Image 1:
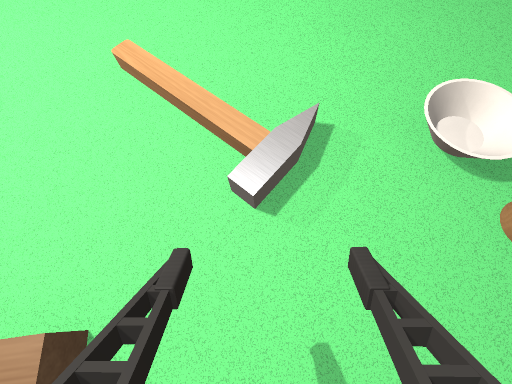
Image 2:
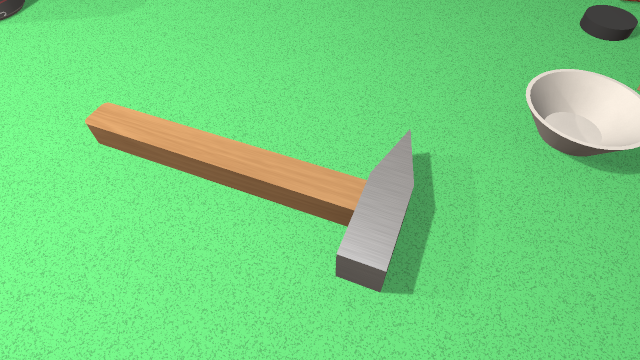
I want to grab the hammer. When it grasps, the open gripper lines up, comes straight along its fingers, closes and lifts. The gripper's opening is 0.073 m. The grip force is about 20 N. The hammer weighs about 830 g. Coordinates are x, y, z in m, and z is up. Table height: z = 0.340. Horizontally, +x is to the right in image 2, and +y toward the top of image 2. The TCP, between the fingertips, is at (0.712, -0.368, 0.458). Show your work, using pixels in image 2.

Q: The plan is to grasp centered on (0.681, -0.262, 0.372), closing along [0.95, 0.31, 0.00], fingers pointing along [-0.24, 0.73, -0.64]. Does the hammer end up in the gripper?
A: Open fingertips: (331, 225) and (433, 195)
Their height above the table: 0.032 m
Way in: clear.
The fingers overlap it by 0.005 m from their tips.
They meet a corner or a slope.
That's too steep for friction to hold.
Answer: No.
